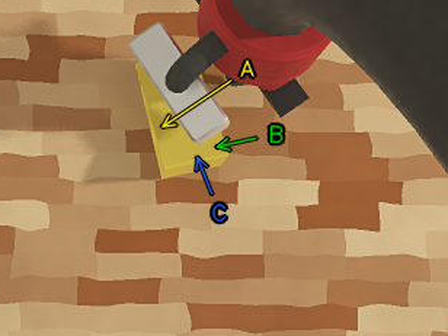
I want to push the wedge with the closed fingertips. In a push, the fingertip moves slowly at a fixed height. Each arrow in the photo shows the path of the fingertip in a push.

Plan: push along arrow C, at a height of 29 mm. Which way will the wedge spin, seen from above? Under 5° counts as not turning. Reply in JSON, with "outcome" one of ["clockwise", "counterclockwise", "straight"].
{"outcome": "straight"}
